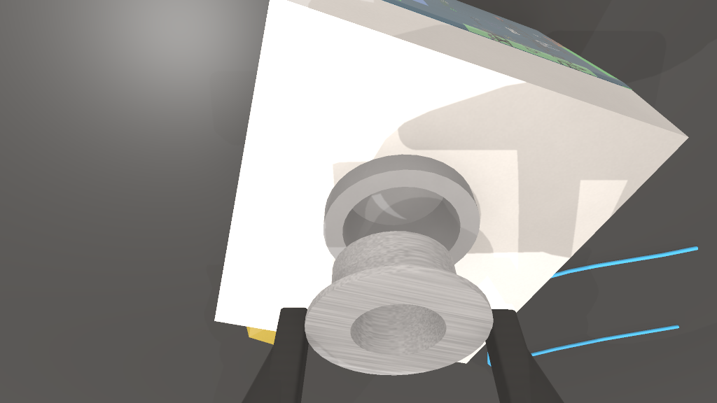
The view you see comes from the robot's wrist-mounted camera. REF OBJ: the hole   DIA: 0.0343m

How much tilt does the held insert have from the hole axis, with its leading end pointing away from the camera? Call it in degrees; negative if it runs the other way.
-1.2
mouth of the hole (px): [401, 232]
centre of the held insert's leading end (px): [392, 273]
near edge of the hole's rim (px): [396, 187]
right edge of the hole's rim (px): [460, 226]
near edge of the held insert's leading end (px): [387, 231]
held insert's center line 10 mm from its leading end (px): [395, 305]
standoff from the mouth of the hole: 14.4 mm
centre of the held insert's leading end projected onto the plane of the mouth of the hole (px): [389, 235]
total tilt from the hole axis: 1.2 deg
